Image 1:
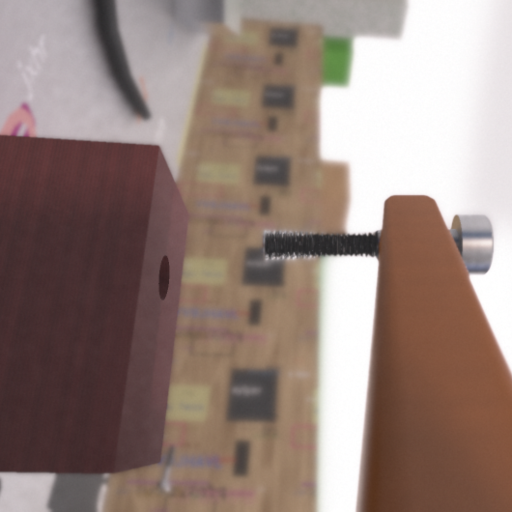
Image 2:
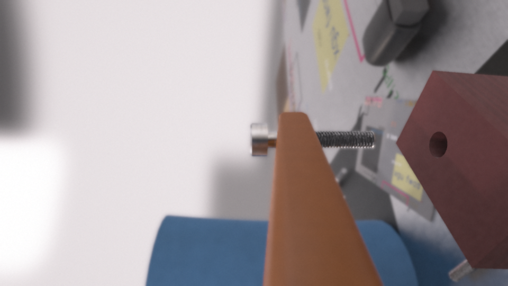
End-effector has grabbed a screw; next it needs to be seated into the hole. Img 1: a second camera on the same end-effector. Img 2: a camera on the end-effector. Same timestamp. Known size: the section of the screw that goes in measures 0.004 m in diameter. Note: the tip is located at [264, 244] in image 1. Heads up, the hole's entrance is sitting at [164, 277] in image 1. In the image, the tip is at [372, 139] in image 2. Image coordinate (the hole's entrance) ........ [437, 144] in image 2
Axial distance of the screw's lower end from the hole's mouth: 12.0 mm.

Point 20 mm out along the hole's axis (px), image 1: [327, 284]
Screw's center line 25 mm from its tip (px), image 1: [469, 244]
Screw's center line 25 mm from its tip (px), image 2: [259, 139]
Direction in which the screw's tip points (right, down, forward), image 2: [1.00, 0.00, 0.00]
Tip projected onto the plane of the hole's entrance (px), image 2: [423, 142]
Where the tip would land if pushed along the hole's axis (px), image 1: [163, 239]
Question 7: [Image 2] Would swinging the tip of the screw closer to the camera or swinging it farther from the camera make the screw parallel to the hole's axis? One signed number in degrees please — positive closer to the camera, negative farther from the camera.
-4
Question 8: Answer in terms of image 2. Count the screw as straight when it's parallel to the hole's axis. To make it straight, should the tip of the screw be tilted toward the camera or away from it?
The tip should be tilted 4° away from the camera.
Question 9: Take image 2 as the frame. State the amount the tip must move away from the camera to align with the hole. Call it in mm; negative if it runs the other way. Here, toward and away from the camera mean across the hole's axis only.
-4.8
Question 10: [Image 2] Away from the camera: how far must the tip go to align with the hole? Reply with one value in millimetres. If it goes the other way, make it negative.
-4.8
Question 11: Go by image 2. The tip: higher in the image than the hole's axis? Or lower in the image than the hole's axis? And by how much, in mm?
Higher, 0.2 mm
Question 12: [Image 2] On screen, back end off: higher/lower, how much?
Lower, 4°
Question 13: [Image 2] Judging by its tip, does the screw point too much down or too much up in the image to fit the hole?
up
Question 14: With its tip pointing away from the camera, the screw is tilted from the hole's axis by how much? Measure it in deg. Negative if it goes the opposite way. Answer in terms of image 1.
+5
